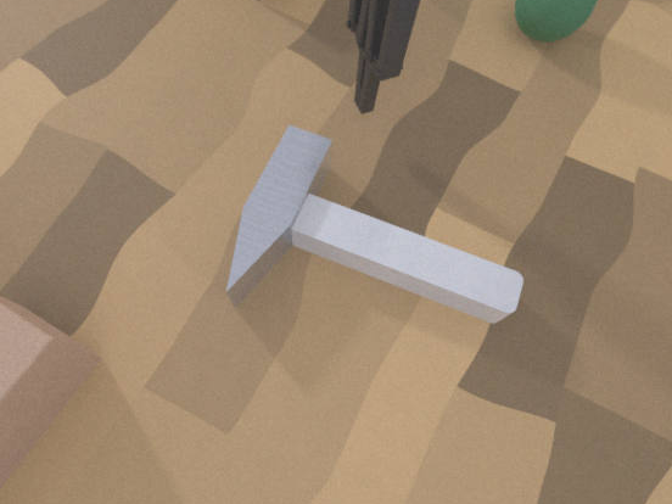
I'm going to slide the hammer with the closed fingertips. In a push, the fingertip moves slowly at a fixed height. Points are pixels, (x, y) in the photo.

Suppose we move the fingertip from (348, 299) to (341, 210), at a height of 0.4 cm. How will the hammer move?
It slides, and turns counterclockwise by about 45° (seen from above).
